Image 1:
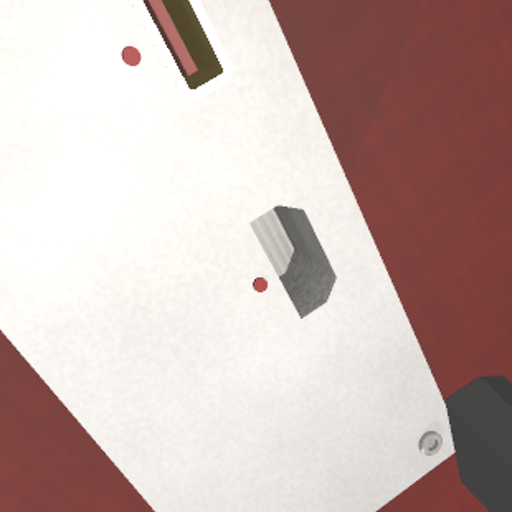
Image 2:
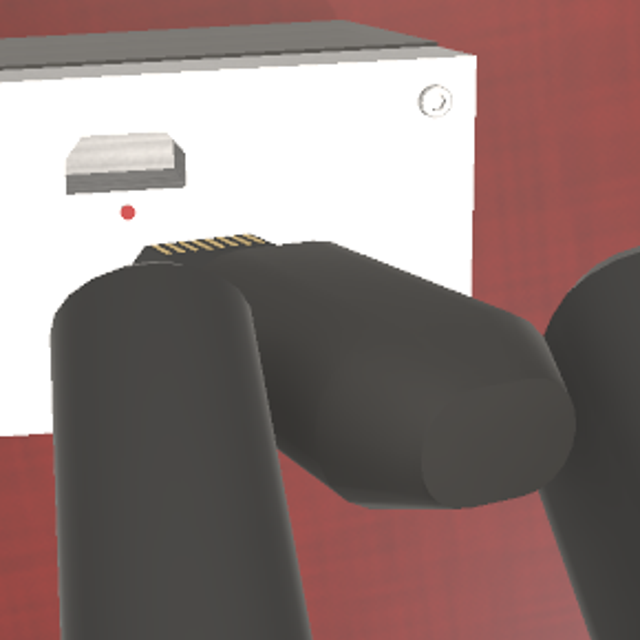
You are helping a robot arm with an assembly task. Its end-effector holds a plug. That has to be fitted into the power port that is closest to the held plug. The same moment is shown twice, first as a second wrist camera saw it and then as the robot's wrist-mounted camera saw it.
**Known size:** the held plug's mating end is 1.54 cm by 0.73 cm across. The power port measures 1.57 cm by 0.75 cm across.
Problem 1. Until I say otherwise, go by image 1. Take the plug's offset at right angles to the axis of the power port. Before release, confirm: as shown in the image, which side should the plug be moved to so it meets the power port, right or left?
Right

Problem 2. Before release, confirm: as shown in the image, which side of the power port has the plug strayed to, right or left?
Left

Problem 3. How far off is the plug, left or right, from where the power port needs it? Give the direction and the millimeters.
1.6 mm left

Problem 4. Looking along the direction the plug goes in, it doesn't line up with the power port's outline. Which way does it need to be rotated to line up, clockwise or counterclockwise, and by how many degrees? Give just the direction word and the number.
counterclockwise 2

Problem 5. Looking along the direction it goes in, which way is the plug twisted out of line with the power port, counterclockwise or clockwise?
It's twisted 2° clockwise out of line.

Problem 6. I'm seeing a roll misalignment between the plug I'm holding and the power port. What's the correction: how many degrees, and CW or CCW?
2° CCW

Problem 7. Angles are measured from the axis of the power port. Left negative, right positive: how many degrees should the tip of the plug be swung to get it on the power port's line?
6°

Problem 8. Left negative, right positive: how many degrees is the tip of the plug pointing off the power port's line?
-6°

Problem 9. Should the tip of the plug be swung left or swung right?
It should be swung right.

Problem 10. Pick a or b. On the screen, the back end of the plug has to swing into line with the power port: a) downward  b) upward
b

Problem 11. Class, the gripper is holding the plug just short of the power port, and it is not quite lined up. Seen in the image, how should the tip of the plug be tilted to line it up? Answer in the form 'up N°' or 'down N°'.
down 17°

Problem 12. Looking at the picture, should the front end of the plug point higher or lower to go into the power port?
lower

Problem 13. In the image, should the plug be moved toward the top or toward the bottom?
Top
